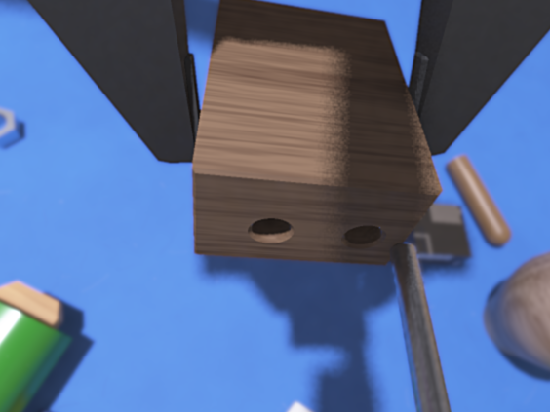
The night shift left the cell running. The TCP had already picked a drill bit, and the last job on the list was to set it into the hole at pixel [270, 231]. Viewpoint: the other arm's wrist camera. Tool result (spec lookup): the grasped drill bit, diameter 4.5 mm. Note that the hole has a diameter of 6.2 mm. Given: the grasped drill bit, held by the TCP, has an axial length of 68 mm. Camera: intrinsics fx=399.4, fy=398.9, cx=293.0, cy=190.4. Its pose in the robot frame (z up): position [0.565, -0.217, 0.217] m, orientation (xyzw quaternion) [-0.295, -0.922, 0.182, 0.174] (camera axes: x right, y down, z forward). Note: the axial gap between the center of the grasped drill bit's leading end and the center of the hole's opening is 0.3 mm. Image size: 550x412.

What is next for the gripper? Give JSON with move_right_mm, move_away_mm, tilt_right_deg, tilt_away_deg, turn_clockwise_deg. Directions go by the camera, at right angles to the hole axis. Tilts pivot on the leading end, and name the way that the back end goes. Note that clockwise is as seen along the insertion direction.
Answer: {"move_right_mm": -20.7, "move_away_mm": -9.4, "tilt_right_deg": 2, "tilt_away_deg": 2, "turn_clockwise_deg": 0}
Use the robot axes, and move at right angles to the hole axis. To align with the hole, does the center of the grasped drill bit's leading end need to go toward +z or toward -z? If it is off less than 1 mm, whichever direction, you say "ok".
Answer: +z
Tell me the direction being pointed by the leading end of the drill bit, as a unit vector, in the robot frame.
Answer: [-0.65, -0.72, -0.22]
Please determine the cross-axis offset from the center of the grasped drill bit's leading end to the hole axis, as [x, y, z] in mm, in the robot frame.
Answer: [17.5, -14.5, 1.4]
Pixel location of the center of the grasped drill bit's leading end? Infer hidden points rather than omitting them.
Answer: (402, 248)
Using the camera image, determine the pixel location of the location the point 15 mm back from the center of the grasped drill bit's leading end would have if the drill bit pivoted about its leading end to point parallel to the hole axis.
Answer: (423, 338)
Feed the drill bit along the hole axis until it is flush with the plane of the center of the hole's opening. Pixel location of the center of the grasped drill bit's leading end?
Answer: (402, 246)
